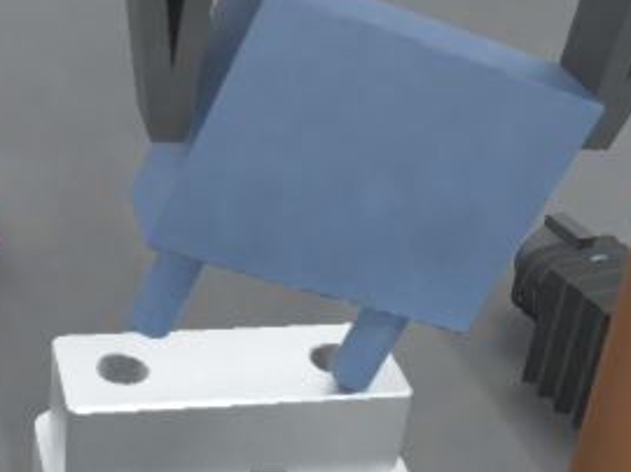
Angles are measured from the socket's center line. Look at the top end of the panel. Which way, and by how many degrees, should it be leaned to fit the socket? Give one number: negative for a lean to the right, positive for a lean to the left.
+18°

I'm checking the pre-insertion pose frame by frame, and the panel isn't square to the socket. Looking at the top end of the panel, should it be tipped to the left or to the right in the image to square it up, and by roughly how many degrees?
To the left, about 18°

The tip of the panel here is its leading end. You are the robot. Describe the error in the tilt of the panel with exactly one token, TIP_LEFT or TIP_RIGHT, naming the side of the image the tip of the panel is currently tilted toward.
TIP_LEFT

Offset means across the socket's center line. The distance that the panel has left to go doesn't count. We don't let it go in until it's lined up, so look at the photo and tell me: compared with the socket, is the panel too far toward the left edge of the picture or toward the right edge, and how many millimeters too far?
Toward the right edge, 2 mm

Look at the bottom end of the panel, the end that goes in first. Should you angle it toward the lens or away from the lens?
away

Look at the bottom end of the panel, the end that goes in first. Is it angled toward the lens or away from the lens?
toward

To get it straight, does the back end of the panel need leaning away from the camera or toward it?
Toward the camera

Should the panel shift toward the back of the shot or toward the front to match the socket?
Toward the back

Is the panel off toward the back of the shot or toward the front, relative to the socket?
Toward the front
